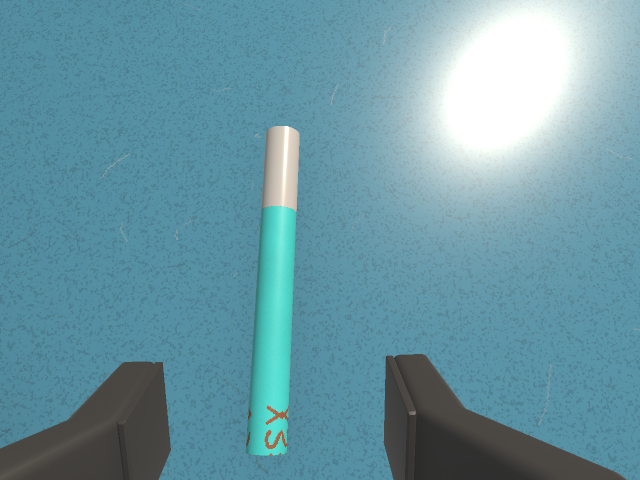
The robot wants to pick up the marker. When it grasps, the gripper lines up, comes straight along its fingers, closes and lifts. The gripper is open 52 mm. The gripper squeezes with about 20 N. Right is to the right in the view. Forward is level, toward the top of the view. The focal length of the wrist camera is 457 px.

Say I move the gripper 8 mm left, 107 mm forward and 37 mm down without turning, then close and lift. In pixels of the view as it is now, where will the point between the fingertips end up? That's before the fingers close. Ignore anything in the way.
[269, 106]

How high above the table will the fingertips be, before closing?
50 mm

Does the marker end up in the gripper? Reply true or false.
false

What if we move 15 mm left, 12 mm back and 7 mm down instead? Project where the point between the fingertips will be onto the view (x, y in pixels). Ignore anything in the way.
[217, 455]

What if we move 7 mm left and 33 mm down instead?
[260, 398]
